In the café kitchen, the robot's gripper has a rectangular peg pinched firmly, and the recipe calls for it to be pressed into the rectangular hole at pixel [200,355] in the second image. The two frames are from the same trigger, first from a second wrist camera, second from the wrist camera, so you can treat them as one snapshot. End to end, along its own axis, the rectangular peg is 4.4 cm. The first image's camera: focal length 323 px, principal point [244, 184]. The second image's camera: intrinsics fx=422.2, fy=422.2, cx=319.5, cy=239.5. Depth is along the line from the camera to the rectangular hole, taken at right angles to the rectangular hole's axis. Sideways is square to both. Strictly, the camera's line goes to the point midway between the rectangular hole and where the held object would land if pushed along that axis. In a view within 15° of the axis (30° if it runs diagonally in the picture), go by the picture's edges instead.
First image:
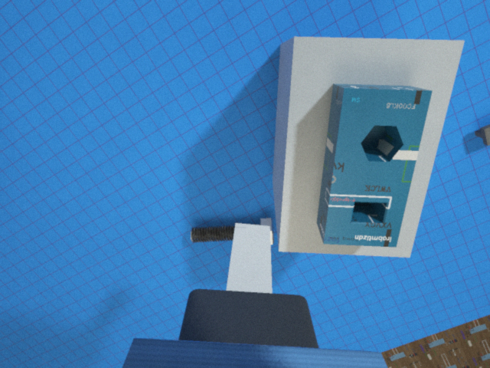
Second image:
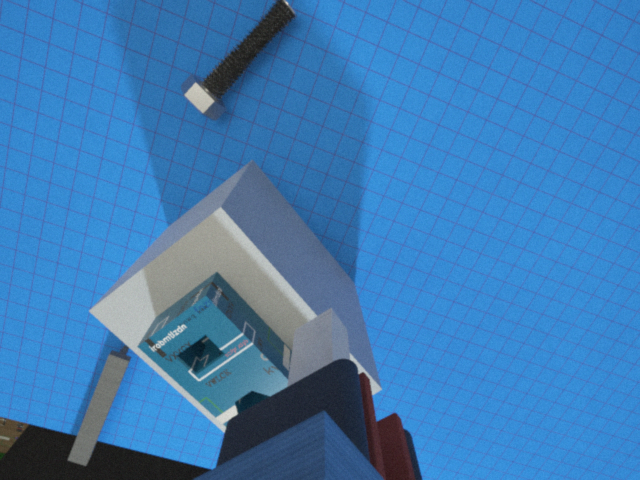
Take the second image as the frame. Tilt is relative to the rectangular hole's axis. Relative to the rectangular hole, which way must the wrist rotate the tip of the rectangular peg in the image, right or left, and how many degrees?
Left, 4 degrees
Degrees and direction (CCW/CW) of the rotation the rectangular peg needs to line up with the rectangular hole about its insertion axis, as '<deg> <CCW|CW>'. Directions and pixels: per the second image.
3 CCW
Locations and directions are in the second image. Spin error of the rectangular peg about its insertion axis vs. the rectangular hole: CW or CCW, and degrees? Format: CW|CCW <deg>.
CW 3
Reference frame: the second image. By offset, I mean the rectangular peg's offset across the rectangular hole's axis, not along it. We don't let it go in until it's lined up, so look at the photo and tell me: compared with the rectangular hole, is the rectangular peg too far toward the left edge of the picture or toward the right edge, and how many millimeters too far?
Toward the right edge, 31 mm
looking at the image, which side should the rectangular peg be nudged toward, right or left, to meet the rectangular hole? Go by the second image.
left
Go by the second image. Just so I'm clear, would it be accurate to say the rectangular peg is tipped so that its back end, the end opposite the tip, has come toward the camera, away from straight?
Yes
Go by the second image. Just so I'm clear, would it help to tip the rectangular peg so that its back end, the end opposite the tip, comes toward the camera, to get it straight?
No
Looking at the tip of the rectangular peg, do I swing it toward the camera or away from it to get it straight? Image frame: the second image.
Toward
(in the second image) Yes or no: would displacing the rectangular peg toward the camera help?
No
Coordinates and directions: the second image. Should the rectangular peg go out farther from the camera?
Yes
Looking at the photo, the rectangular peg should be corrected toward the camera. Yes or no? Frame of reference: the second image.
No
